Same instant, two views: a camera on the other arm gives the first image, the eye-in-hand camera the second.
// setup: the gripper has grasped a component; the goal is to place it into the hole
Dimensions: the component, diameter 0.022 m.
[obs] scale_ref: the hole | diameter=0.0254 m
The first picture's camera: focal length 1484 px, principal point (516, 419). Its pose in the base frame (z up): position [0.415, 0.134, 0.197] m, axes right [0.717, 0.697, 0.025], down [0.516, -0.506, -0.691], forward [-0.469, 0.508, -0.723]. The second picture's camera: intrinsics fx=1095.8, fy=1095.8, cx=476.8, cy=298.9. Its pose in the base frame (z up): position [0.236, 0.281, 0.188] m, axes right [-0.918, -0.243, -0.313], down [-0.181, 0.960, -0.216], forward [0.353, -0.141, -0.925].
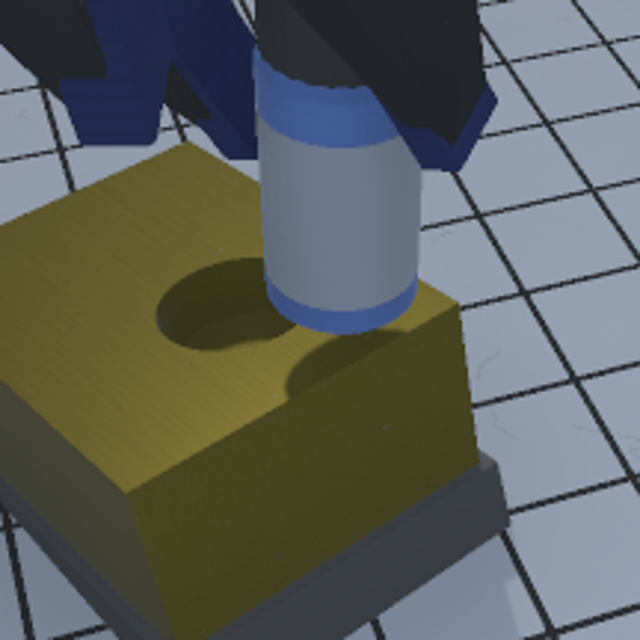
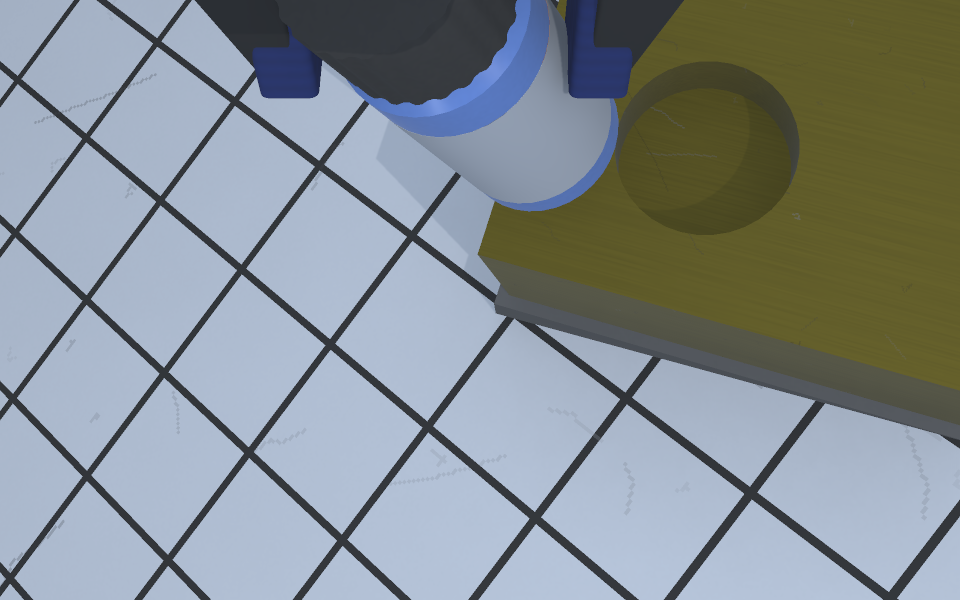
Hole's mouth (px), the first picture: (236, 302)
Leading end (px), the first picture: (342, 293)
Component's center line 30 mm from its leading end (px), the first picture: (340, 121)
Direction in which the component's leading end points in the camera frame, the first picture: [-0.08, 0.70, 0.71]
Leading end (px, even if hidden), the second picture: (543, 137)
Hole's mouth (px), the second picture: (705, 146)
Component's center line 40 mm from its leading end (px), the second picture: (428, 14)
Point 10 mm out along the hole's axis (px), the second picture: (708, 123)
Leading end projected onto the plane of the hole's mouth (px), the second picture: (549, 154)
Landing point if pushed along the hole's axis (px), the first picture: (350, 336)
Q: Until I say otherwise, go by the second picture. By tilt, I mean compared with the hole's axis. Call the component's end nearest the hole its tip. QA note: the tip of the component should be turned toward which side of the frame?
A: Left
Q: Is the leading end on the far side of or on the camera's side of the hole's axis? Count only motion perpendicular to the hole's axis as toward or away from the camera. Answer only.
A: Far side
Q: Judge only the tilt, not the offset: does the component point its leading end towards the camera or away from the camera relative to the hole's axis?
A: Towards
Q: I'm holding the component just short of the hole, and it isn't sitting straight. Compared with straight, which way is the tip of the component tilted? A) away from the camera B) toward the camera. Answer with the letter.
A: B
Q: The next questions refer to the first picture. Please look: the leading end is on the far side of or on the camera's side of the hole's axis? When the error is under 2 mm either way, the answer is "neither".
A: Camera's side
